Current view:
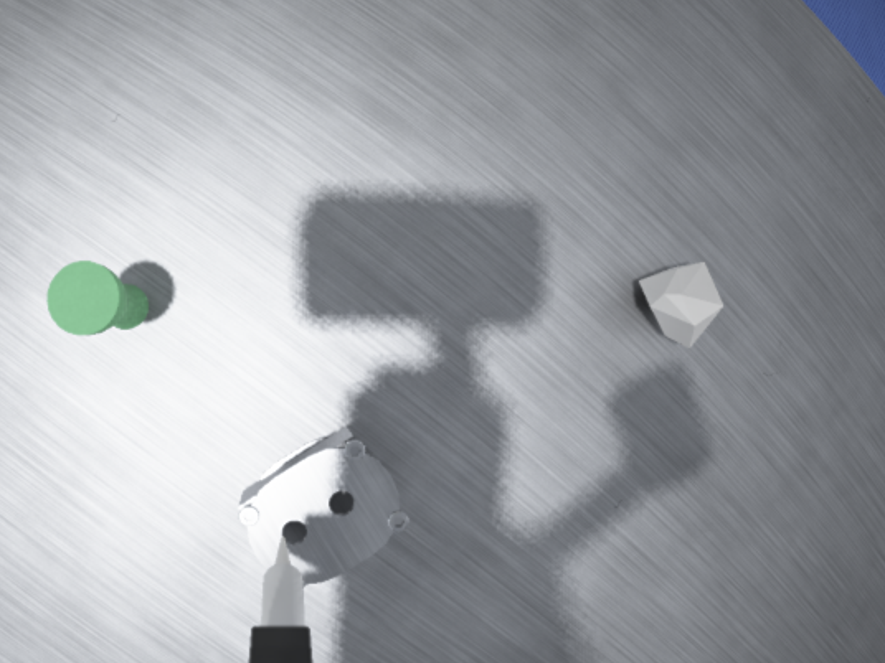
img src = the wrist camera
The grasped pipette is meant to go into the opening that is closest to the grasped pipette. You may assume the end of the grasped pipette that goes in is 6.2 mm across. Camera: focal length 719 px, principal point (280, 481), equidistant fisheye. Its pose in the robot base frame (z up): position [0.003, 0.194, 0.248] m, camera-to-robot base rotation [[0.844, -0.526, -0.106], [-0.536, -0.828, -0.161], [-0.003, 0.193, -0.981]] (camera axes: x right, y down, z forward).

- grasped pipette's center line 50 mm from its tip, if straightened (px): (282, 594)
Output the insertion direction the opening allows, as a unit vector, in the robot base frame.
[0.00, 0.00, -1.00]
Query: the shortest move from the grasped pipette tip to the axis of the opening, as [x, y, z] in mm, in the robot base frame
[3.1, -1.9, 0.0]
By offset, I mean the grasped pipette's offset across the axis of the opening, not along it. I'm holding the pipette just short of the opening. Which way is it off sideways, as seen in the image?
Left.
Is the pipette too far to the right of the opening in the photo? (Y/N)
N
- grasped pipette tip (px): (282, 538)
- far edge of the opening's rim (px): (294, 544)
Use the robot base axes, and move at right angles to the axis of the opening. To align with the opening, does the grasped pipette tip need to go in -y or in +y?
-y
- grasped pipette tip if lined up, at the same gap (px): (294, 538)
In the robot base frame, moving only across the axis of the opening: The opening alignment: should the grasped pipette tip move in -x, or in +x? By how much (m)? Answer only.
+x, 0.0031 m
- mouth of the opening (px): (294, 532)
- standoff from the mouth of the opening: 0.0067 m
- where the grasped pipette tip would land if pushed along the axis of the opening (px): (282, 532)
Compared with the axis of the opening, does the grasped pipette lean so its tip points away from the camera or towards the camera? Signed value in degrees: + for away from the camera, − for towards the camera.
-8
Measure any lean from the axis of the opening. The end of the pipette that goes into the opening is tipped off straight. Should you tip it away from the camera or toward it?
away
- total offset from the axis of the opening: 0.0036 m
